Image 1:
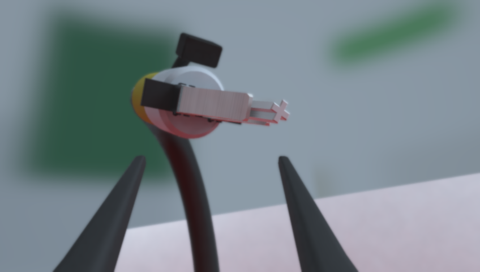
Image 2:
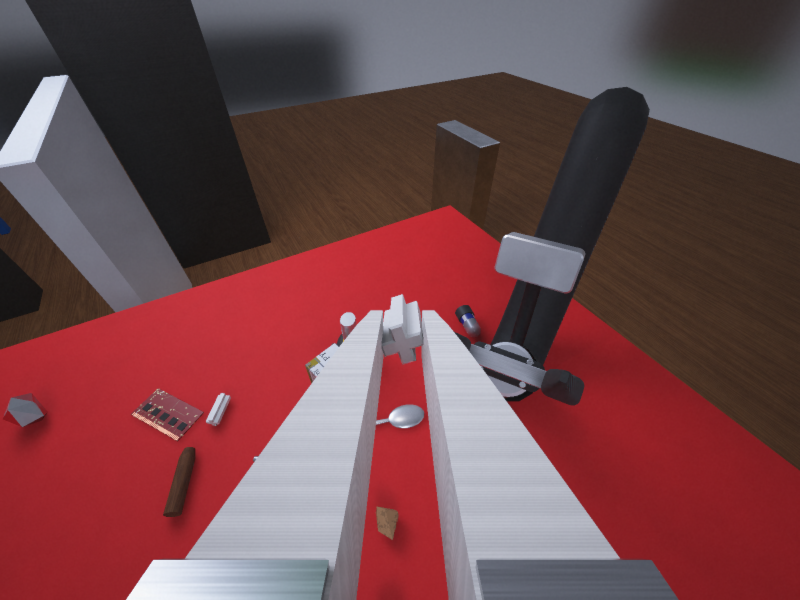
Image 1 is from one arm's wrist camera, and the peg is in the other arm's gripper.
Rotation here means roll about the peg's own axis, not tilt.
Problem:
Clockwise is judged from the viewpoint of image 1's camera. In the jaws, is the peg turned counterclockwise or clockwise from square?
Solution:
Clockwise

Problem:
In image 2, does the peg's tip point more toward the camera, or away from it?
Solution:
Away

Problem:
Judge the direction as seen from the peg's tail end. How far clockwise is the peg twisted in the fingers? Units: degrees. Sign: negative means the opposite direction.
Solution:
-19

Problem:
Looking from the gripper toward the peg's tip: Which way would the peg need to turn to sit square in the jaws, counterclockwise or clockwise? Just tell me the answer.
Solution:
Clockwise

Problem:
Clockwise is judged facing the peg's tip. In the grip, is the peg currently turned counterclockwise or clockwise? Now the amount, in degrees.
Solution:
Clockwise, 19 deg
